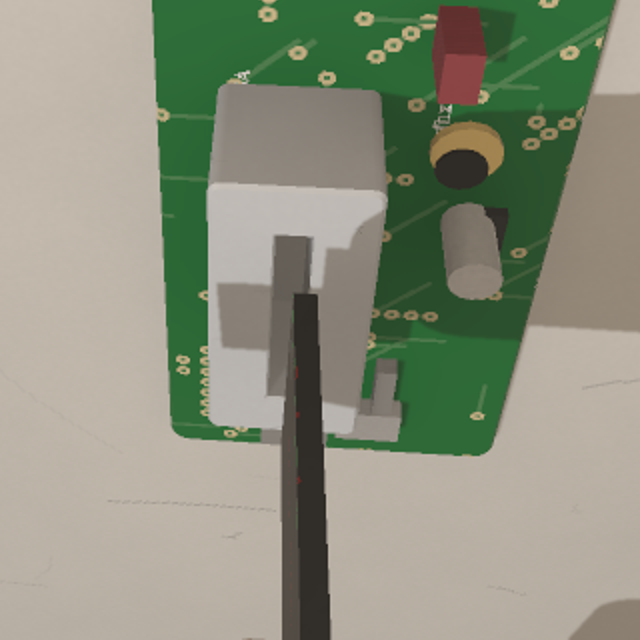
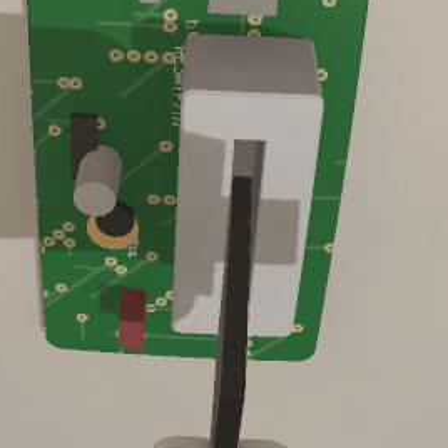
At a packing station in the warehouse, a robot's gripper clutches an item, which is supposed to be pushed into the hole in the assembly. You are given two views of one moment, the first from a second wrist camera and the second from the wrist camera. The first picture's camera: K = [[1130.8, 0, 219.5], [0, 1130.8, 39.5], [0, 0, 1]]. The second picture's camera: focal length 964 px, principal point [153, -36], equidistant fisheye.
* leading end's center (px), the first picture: [297, 372]
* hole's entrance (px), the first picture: [288, 323]
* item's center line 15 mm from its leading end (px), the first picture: [301, 525]
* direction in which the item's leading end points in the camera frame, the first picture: [0.03, -0.63, 0.78]
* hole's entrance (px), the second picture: [242, 227]
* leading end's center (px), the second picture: [234, 258]
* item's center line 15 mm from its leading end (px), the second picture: [229, 350]
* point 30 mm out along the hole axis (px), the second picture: [243, 418]
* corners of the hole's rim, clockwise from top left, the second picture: [234, 140], [264, 141], [248, 304], [221, 302]
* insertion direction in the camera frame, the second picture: [0.07, -0.40, 0.92]
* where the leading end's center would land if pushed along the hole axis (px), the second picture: [234, 228]
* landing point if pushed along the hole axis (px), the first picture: [298, 323]
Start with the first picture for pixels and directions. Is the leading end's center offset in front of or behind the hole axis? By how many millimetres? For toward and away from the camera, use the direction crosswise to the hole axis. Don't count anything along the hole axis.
0 mm
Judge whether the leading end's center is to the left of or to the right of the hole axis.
right
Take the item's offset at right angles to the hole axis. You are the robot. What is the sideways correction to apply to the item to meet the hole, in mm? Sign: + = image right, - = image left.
-1 mm
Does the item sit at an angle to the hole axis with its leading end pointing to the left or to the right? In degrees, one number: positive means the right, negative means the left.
-2
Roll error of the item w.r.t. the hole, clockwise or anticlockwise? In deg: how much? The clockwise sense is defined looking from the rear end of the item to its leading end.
1 degree clockwise
